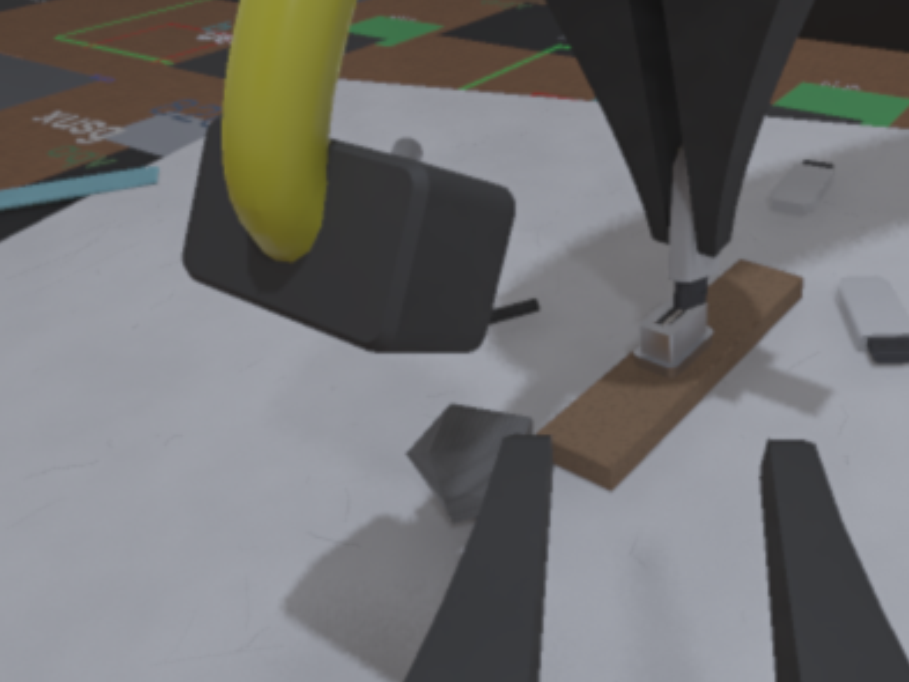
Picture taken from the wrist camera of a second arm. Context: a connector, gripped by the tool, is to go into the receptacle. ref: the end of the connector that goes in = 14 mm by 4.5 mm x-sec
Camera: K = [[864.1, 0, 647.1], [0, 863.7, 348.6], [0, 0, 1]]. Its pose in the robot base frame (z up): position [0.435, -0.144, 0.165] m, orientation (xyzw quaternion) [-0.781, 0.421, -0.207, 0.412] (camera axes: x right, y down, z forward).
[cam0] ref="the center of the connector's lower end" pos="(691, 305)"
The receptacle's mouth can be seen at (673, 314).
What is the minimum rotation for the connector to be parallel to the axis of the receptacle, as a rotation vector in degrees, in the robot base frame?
[7, -17, 0]
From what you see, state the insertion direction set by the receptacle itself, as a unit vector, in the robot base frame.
[0.00, 0.00, -1.00]
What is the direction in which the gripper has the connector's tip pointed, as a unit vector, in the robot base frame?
[-0.29, -0.11, -0.95]
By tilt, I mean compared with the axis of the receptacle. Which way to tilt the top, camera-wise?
Toward the camera.
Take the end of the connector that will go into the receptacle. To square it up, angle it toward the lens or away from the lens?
Away from the lens
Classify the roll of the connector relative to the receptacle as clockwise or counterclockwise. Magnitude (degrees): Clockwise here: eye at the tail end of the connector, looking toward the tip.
0.0°
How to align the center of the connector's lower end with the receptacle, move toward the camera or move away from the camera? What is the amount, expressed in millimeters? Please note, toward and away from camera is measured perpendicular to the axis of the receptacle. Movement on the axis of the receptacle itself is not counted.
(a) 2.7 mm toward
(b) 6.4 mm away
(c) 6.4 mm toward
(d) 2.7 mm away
d
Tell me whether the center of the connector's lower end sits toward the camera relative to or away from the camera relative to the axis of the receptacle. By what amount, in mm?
2.7 mm toward
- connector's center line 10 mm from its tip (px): (693, 272)
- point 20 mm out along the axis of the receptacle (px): (673, 255)
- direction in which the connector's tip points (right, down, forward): [-0.04, 0.95, 0.30]
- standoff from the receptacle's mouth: 4.8 mm
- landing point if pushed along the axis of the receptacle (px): (691, 319)
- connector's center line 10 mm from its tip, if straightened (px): (691, 276)
